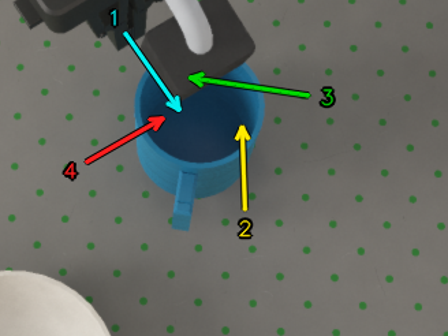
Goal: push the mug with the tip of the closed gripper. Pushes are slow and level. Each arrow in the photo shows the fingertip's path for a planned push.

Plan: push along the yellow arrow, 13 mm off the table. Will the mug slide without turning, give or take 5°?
No.

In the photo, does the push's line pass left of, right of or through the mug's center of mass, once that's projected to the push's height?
Right of it

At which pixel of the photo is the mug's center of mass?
(194, 136)

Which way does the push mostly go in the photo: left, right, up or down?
up

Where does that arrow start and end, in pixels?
From (245, 209) to (242, 127)
